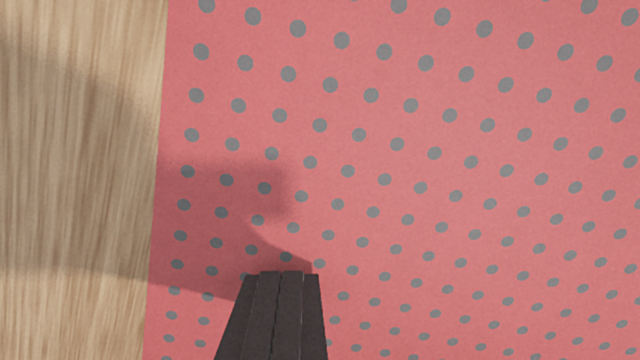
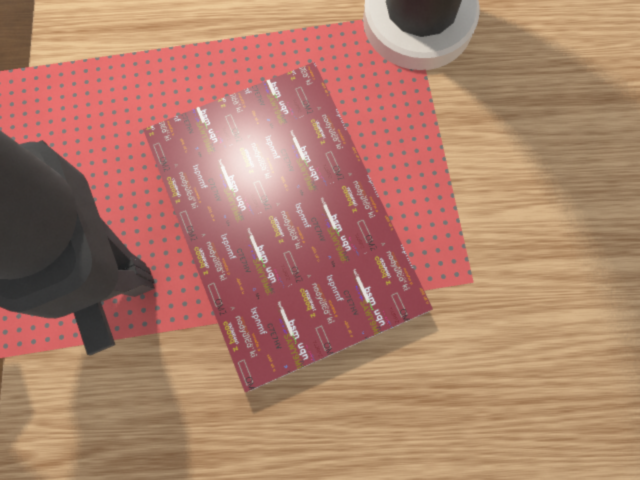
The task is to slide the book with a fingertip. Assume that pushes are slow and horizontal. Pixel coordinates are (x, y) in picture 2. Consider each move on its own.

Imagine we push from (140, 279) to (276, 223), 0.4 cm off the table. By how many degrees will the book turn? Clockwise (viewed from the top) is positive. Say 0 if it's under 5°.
0

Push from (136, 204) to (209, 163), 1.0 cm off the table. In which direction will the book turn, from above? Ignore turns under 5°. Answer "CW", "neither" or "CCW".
CW

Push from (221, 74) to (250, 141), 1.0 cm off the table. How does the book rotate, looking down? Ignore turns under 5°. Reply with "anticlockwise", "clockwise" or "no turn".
no turn

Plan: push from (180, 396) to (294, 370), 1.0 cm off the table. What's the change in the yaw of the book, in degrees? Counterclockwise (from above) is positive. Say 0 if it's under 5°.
16

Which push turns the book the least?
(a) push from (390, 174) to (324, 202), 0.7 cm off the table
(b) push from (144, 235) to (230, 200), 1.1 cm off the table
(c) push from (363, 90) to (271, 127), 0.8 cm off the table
(a)

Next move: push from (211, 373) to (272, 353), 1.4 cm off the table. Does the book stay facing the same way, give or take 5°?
No

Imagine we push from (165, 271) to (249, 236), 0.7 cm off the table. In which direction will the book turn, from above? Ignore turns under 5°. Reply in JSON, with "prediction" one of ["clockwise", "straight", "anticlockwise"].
{"prediction": "straight"}

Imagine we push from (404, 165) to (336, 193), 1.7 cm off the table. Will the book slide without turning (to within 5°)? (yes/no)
yes

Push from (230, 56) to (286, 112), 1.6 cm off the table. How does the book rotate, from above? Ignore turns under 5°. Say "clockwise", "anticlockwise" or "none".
clockwise

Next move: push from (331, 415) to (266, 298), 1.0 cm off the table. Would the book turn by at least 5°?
Yes
